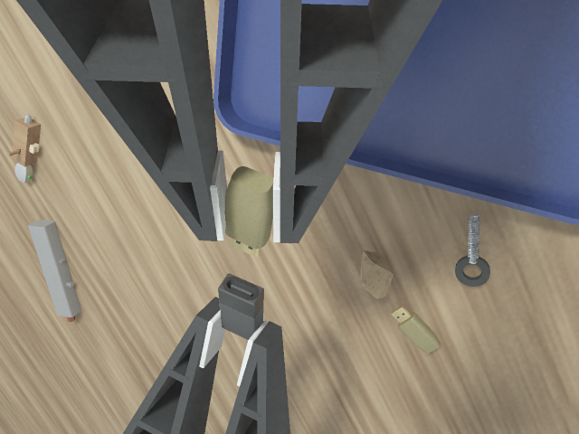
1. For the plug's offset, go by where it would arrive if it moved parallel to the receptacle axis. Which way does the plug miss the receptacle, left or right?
right
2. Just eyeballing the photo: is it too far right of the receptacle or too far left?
It's too far right.
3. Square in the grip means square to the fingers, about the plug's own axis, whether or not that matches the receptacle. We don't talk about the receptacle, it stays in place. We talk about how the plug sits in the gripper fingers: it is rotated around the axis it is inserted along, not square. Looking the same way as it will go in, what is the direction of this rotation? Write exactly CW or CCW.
CW
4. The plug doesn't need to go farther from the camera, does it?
No, it doesn't.
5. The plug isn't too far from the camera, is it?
Yes, it is.
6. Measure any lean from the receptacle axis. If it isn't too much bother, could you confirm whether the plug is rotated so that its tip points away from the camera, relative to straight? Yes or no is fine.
Yes
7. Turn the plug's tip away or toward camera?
toward
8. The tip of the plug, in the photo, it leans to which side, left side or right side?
left
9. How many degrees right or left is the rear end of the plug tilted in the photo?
3.7° right.
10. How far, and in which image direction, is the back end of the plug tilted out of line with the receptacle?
3.7° to the right
